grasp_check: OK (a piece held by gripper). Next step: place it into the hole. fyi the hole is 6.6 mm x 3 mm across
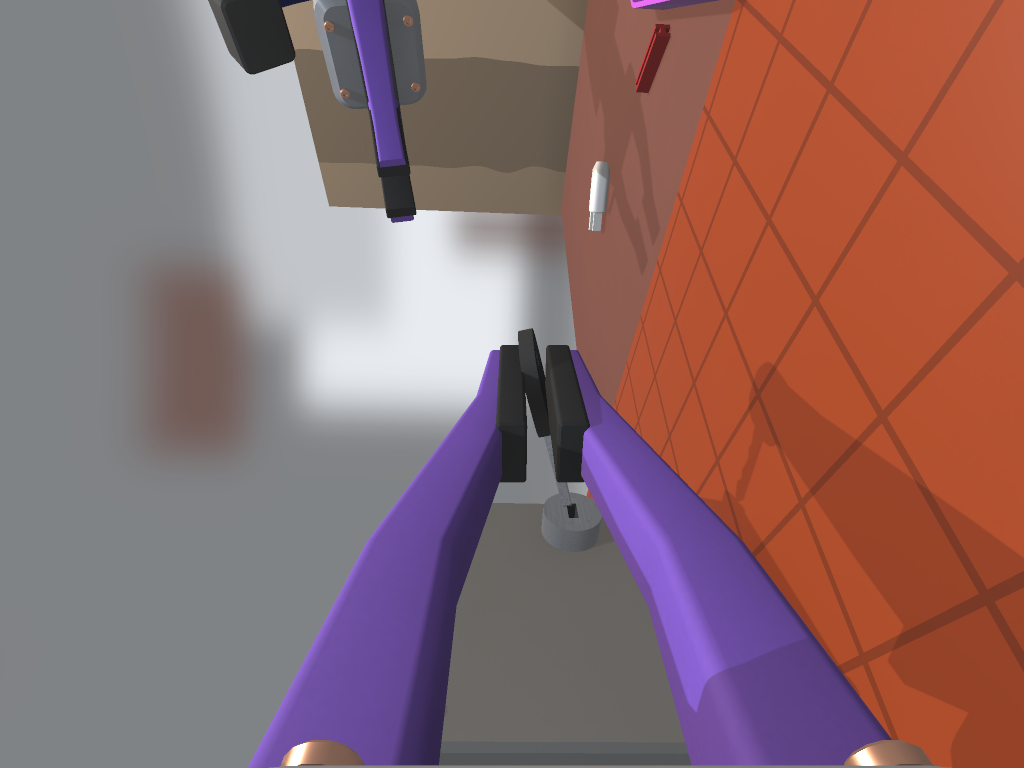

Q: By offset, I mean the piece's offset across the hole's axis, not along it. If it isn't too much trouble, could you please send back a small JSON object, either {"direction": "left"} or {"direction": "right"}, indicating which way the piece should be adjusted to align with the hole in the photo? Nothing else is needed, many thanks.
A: {"direction": "right"}

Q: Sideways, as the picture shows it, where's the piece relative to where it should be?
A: Too far left

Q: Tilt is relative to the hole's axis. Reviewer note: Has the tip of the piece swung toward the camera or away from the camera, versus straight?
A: The tip has swung 13.1° away from the camera.

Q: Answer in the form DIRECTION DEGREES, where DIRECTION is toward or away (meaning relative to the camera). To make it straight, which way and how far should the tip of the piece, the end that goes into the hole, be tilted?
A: toward 13.1

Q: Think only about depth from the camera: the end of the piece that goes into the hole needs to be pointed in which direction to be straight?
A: Toward the camera

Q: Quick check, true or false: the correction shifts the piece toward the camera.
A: False

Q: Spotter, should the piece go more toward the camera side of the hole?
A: No

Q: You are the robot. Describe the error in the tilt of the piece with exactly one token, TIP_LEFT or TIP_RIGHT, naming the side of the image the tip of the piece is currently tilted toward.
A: TIP_RIGHT

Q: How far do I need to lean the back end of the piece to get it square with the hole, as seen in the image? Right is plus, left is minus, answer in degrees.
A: 13.5°

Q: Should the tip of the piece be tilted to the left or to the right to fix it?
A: The tip should be tilted to the left.
